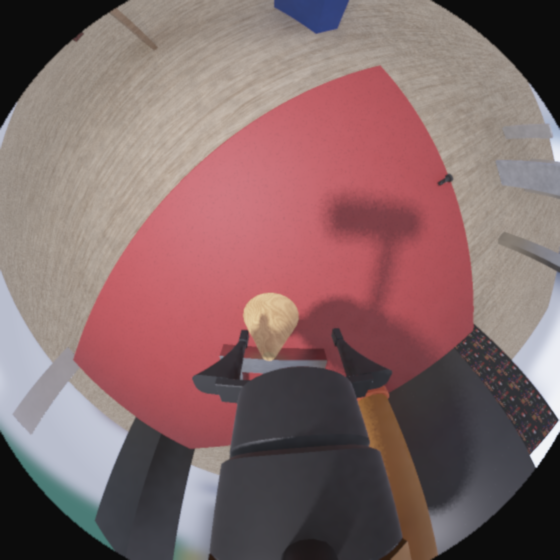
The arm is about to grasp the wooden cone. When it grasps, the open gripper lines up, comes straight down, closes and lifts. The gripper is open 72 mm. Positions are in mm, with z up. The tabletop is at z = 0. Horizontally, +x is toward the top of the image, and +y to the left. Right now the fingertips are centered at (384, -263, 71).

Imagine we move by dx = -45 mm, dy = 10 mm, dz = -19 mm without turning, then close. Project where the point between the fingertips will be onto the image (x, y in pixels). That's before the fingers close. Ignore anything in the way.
(278, 355)

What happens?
A finger catches its edge, and pushes it aside.

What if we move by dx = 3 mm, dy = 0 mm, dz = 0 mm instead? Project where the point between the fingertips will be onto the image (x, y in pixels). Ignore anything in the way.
(290, 331)

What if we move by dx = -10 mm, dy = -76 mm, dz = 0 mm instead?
(369, 338)

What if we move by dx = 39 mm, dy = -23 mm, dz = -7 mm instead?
(319, 288)

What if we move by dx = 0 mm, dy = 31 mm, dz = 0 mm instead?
(255, 333)

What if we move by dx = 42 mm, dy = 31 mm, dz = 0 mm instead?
(251, 289)

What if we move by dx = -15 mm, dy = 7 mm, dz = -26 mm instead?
(281, 329)

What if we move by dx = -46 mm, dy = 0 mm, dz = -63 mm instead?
(287, 331)

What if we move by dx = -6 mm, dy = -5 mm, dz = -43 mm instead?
(293, 312)
